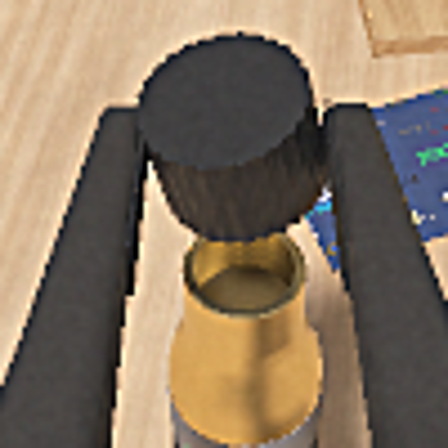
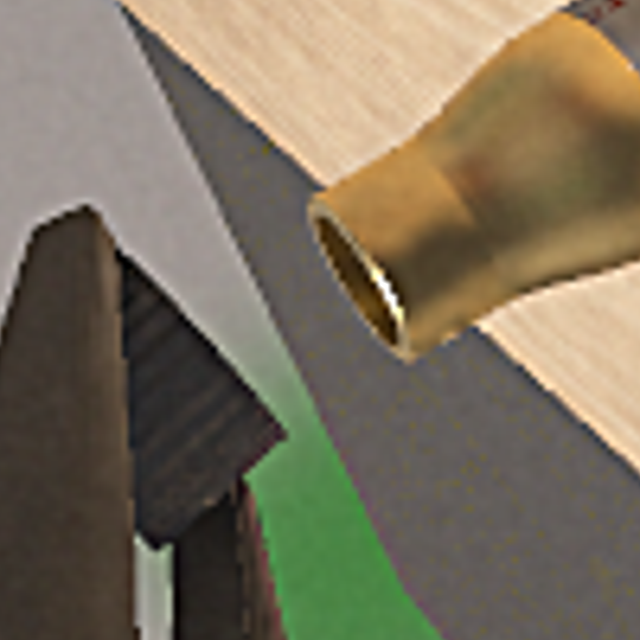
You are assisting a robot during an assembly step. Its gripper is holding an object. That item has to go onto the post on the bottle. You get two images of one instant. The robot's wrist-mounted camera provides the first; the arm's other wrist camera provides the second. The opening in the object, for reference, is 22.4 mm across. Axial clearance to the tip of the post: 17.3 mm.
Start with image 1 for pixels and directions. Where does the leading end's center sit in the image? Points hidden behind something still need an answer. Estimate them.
(246, 174)

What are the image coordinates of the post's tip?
(244, 266)

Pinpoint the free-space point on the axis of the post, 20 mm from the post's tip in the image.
(243, 188)

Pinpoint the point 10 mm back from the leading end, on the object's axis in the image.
(233, 135)

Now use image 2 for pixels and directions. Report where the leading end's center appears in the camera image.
(203, 343)

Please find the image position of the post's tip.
(357, 281)

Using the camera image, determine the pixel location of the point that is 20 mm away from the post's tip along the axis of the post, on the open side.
(199, 376)

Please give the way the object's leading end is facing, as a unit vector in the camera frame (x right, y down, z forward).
[0.74, -0.67, 0.05]

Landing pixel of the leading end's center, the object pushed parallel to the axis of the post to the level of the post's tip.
(337, 263)

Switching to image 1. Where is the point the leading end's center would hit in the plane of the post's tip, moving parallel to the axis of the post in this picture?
(246, 241)

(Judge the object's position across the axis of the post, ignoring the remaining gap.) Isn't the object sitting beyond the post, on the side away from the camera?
Yes

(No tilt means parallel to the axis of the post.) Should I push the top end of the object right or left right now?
Right

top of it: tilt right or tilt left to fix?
right

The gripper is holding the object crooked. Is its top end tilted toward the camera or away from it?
toward

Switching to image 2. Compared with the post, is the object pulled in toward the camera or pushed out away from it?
Pushed out

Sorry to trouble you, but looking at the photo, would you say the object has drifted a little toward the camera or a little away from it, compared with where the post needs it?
away
